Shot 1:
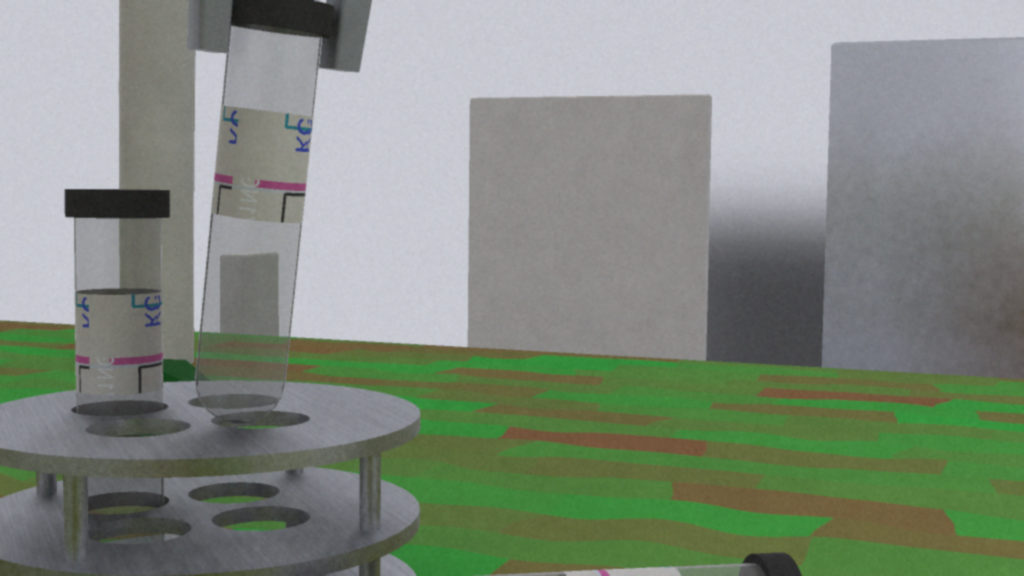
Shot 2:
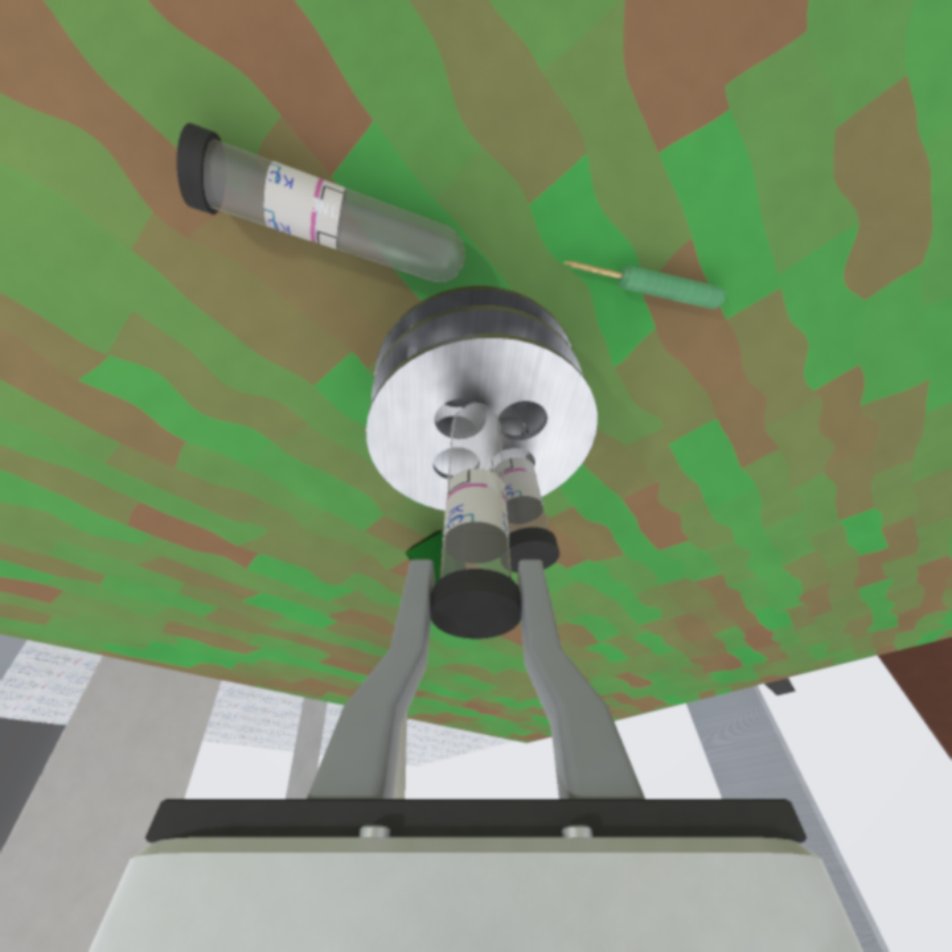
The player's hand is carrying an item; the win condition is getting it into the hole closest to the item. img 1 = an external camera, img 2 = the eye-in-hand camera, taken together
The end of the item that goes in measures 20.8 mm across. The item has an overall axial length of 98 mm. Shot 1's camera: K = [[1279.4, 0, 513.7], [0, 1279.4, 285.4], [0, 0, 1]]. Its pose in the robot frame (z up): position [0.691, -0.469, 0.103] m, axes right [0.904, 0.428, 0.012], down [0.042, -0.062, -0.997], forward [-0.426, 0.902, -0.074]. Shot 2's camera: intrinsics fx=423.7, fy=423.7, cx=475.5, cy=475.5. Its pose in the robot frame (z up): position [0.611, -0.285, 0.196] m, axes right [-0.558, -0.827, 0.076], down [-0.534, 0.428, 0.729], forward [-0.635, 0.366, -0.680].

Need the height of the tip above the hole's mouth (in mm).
0.4
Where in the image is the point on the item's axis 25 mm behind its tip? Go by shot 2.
(476, 449)
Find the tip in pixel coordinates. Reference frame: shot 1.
(236, 422)
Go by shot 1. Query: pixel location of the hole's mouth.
(260, 419)
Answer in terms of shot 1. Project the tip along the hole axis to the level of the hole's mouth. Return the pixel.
(236, 423)
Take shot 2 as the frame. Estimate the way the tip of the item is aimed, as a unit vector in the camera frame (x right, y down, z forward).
[0.00, -0.67, 0.74]
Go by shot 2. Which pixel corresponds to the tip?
(476, 414)
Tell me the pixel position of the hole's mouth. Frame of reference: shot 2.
(460, 419)
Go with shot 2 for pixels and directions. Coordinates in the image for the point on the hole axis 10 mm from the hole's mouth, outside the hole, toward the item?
(461, 434)
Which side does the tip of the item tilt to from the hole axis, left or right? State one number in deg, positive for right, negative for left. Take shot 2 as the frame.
4
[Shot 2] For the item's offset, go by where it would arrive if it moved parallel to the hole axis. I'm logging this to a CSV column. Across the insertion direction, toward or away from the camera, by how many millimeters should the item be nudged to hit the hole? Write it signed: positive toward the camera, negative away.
-2.5
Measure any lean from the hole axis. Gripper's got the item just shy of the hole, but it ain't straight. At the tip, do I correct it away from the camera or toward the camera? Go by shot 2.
Toward
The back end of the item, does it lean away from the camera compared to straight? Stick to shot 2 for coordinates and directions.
No
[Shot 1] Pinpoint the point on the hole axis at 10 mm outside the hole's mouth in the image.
(260, 378)
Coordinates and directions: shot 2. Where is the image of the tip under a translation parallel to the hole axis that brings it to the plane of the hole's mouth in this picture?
(475, 414)
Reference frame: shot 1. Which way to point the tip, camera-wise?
Toward the camera.
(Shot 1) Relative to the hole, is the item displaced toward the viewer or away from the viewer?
Toward the viewer
